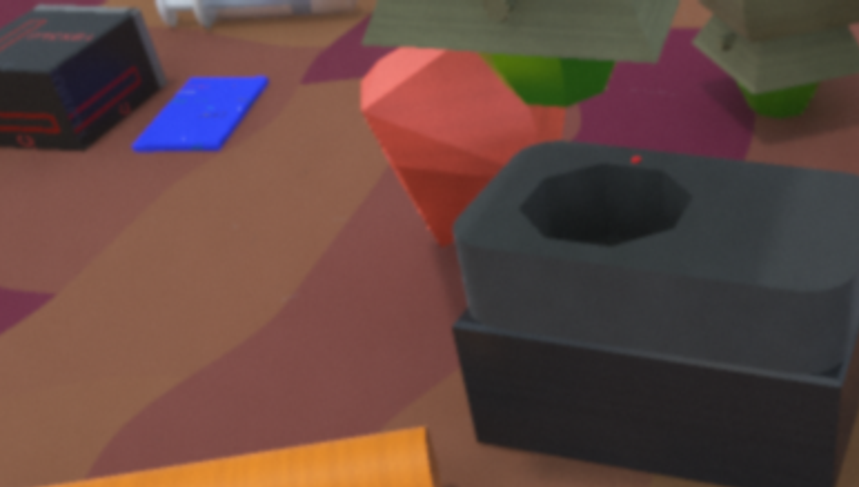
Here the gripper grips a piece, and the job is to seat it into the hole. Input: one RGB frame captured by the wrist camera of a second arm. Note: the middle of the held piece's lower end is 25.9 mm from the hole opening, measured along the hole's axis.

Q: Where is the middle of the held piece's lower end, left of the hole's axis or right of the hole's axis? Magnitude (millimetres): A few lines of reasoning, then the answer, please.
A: Bottom at [559, 77], hole at [606, 202]
Gap along the axis ≈ 25.9 mm
Pushed straight in, it lands at [574, 208]
Its miss has a component of 32.2 px left
Scale that way ≈ 5.01 px/mm
Offset = 32.2 / 5.01 = 6.4 mm
Answer: 6.4 mm left
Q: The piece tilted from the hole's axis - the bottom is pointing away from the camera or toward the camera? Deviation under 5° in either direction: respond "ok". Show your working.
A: If it were straight, the piece would be seen about 69° from end-on
It's seen about 60° from end-on
Its tail end leans 69 - 60 = 9° toward the camera, so its bottom points away from the camera
Answer: Away
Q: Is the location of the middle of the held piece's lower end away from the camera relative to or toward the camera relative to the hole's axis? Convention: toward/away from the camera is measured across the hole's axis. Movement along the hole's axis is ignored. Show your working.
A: Bottom at [559, 77], hole at [606, 202]
Gap along the axis ≈ 25.9 mm
Pushed straight in, it lands at [574, 208]
Its miss has a component of 3.8 px toward the camera
Scale that way ≈ 2.4 px/mm
Offset = 3.8 / 2.4 = 1.6 mm
Answer: Toward
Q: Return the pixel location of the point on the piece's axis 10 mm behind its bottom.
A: [550, 24]
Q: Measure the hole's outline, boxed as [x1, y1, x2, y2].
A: [522, 164, 690, 245]
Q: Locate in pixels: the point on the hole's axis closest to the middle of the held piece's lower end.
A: [594, 71]
